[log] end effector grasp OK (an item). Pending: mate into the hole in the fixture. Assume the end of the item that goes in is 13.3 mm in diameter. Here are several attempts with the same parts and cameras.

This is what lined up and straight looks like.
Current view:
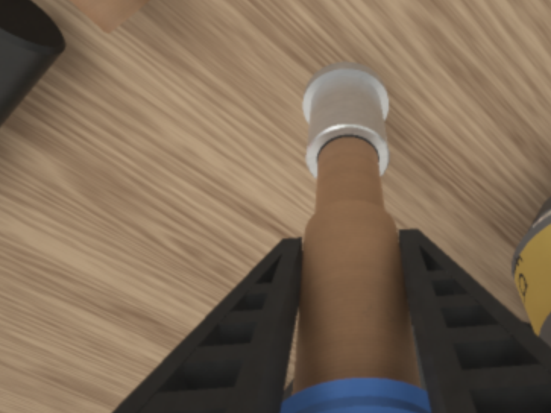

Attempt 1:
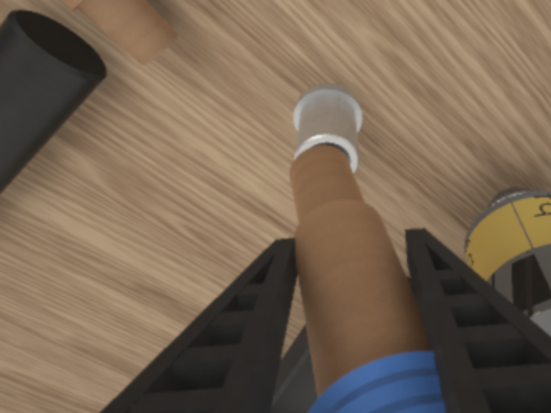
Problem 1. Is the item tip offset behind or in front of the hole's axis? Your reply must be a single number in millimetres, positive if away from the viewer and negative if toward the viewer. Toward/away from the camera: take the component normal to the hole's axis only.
-17.2
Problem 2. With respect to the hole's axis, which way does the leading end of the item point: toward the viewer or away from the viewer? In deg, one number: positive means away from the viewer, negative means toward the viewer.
5
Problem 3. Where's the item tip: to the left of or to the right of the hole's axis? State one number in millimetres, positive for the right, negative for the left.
-1.8
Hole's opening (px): (326, 161)

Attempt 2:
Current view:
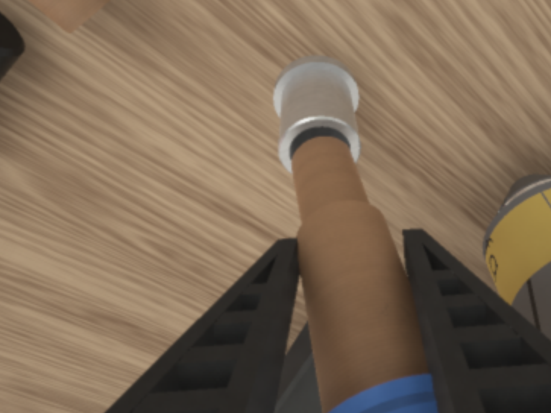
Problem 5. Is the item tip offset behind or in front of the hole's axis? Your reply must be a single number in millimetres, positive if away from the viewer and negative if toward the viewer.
-0.1
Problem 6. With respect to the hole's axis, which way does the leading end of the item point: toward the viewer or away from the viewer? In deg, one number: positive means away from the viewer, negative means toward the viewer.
-1
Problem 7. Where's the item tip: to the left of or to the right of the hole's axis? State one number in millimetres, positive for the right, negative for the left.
0.1
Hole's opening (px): (320, 151)

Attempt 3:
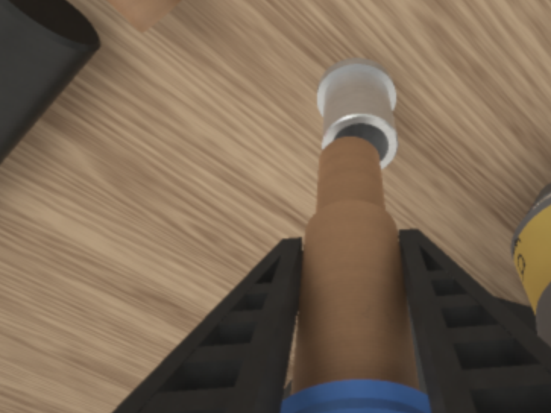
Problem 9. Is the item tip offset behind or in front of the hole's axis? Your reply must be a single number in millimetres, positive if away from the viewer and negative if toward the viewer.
-3.6
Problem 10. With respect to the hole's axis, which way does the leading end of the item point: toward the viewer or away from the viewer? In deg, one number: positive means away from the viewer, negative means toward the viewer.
0
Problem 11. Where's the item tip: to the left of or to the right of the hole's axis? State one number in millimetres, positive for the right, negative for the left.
-2.7
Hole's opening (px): (360, 146)

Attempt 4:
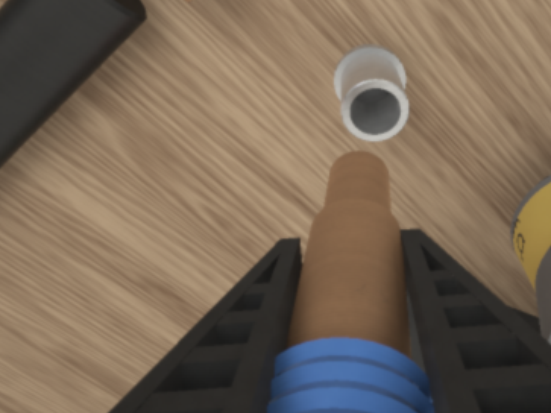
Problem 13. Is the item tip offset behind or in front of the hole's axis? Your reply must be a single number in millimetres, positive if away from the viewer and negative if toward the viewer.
3.9
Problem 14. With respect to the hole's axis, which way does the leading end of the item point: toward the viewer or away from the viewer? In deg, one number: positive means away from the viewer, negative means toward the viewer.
2
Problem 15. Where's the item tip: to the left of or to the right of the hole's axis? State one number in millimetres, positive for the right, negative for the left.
-5.8
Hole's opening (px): (375, 112)

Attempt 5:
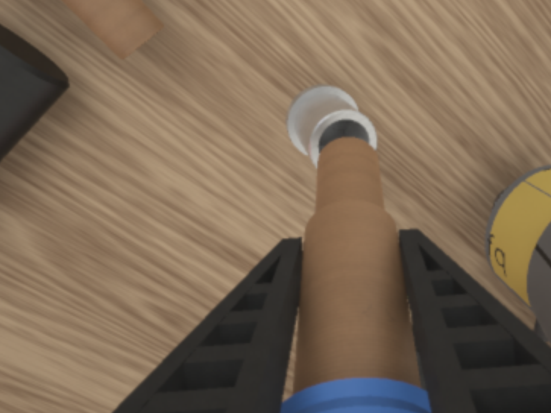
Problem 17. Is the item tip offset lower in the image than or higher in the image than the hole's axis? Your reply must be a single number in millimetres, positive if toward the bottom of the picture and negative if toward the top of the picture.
-2.2
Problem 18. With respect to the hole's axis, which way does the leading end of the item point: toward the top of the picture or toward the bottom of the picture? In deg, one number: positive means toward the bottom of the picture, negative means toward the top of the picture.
-18
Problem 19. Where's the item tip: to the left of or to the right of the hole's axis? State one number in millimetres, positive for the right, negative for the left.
-4.0
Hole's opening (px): (344, 145)

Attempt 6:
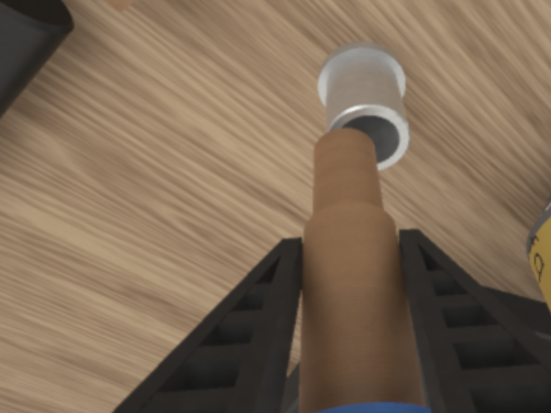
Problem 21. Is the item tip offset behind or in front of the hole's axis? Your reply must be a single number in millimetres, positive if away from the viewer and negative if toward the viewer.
1.4
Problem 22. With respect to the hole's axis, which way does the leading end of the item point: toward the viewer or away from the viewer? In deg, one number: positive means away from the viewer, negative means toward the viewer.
-5
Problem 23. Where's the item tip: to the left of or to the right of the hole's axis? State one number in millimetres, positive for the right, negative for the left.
-5.3
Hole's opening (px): (368, 141)

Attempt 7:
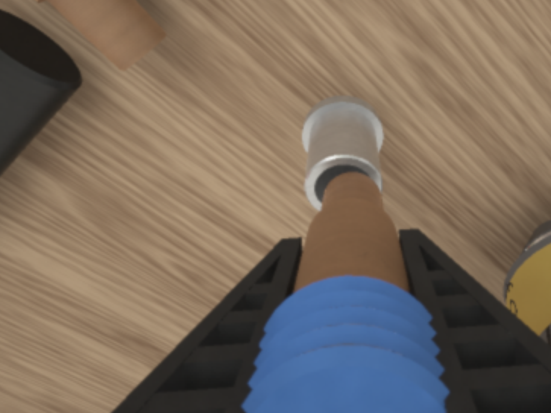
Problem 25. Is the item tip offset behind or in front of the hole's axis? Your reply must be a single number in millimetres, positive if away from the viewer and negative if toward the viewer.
-0.1
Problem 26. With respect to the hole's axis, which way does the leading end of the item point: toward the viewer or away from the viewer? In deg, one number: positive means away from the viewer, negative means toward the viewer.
19
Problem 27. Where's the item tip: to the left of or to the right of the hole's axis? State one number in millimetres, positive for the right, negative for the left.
1.9
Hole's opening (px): (343, 188)
